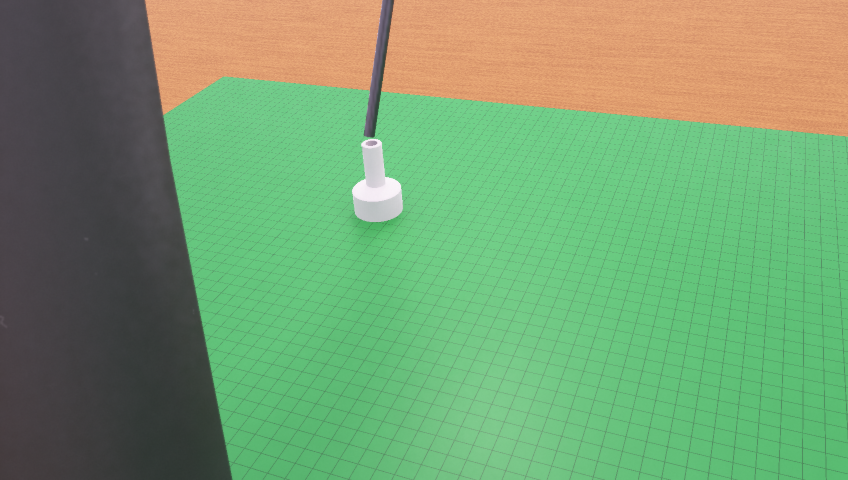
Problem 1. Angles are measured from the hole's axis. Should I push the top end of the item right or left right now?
Left
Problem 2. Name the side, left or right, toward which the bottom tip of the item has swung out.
left
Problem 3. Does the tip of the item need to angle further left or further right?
Further right
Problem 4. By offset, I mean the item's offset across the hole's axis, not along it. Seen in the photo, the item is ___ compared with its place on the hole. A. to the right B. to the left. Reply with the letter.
B
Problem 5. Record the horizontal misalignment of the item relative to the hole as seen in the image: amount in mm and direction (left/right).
1.0 mm left
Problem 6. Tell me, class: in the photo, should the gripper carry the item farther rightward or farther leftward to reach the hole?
It should carry it farther rightward.
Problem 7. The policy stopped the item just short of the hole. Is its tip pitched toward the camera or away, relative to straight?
Its tip is pitched toward the camera.
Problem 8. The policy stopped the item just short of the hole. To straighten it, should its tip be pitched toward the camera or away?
Its tip should be pitched away from the camera.
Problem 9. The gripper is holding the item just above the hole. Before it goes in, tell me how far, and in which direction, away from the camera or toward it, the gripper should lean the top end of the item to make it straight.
11 degrees, toward the camera
